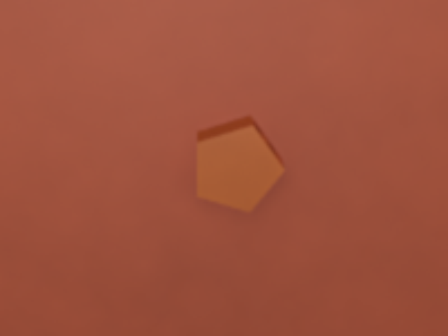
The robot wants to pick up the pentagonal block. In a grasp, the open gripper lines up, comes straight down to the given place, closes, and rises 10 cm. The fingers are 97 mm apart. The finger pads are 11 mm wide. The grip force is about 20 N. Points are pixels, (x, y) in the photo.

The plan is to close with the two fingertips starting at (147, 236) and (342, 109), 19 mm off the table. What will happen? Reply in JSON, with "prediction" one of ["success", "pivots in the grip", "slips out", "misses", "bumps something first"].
{"prediction": "misses"}
